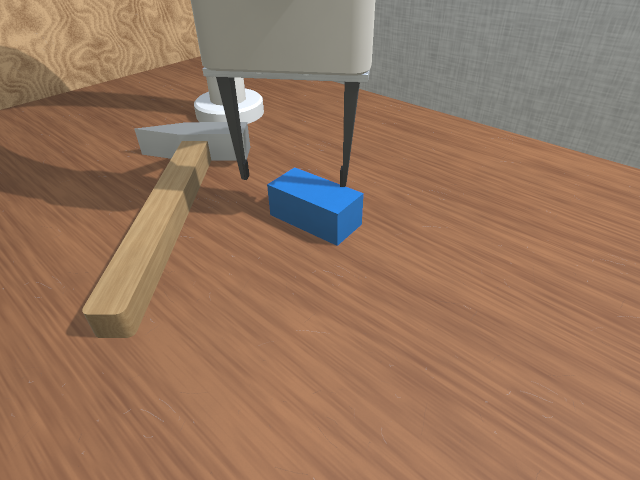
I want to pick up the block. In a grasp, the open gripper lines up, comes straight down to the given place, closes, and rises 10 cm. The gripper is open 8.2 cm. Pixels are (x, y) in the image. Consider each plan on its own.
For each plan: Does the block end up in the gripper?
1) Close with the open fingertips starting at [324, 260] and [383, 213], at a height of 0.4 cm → No.
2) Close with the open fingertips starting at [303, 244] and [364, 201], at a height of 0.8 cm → Yes.
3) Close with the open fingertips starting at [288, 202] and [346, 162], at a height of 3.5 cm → No.
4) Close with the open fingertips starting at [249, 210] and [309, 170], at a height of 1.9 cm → Yes.
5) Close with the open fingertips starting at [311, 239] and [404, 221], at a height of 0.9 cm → No.
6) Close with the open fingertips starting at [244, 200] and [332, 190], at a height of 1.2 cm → No.
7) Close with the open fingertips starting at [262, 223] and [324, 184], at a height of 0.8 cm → Yes.
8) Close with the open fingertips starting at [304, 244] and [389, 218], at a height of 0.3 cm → No.
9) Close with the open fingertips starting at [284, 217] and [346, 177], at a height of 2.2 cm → Yes.
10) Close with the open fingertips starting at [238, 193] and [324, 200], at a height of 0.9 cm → No.
